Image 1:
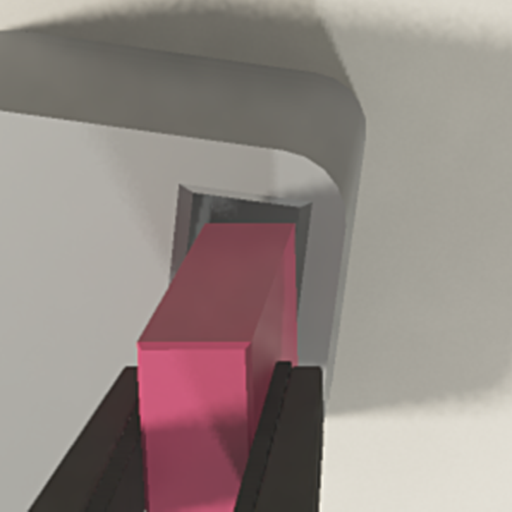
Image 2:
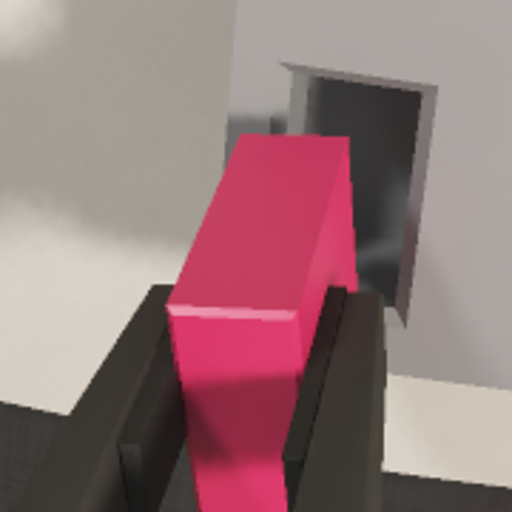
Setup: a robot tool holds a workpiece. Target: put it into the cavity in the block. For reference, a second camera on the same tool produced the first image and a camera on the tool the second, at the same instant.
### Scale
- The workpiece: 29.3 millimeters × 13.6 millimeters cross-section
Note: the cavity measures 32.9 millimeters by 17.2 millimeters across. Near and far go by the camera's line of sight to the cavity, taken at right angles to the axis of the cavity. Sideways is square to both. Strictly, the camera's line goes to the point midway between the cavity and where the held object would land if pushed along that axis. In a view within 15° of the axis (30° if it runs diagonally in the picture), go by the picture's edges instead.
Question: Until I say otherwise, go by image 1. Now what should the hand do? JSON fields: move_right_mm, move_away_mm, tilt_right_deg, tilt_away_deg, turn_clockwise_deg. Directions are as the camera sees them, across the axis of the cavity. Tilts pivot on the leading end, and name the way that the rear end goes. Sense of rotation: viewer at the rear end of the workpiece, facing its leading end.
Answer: {"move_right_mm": -3.6, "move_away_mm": 2.9, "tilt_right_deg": 1, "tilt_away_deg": 3, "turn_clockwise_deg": 8}
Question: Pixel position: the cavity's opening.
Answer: (233,299)
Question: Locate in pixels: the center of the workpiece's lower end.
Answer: (253,311)
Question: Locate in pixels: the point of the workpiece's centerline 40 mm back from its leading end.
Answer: (200,452)
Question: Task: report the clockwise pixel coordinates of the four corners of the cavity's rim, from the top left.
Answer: (190,196), (298,211), (274,397), (170,383)
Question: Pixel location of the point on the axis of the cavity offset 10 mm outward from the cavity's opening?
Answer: (221,329)
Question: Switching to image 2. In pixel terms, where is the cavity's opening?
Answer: (342,201)
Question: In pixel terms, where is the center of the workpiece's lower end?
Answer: (302,234)
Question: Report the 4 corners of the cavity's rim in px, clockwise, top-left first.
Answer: (289,77), (421,97), (393,315), (270,296)
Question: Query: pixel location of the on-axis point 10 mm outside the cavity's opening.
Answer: (332,235)
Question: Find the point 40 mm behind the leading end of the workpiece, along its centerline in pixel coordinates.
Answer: (246,419)
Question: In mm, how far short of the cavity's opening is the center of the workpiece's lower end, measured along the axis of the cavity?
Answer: 7.1 mm
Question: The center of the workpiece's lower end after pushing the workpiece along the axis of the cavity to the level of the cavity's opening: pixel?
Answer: (310,210)
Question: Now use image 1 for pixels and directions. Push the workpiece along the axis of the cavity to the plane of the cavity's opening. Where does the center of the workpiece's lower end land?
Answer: (260,290)
